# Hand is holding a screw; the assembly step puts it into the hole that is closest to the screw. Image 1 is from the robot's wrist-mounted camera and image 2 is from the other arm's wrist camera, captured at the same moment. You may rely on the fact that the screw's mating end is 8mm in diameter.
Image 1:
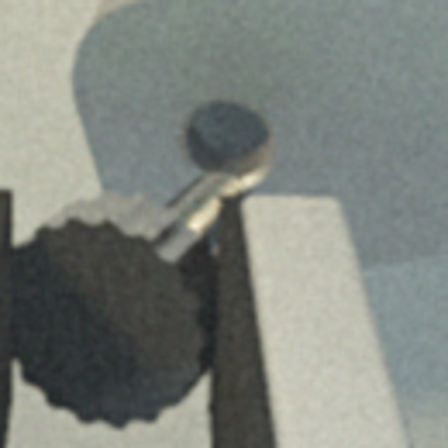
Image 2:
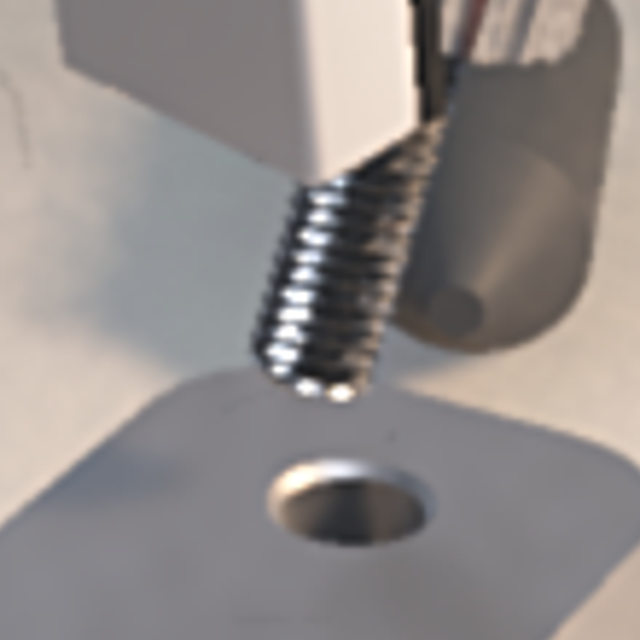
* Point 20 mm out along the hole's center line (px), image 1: [205, 230]
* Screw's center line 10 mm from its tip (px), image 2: [351, 222]
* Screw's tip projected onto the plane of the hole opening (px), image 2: [305, 484]
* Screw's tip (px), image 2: [307, 372]
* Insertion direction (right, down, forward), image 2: [-0.02, 0.89, 0.45]
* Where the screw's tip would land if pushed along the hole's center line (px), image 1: [229, 175]
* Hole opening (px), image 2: [352, 502]
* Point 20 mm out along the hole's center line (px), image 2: [360, 207]
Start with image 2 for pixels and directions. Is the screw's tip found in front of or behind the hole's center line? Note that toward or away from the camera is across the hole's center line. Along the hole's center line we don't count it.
Behind
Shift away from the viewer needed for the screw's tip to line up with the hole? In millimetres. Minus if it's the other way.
-2
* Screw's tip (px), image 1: [222, 208]
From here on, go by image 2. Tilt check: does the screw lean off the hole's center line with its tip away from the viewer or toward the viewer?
Toward
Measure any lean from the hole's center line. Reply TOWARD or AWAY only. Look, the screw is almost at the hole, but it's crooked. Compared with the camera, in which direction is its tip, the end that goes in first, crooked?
TOWARD
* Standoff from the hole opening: 8 mm
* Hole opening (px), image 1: [227, 144]
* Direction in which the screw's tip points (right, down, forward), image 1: [0.38, -0.29, 0.88]
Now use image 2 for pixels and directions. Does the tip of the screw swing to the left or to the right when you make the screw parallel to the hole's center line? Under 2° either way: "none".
Right
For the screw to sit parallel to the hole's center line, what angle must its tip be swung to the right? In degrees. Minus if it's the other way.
13.9
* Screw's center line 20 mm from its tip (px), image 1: [148, 277]
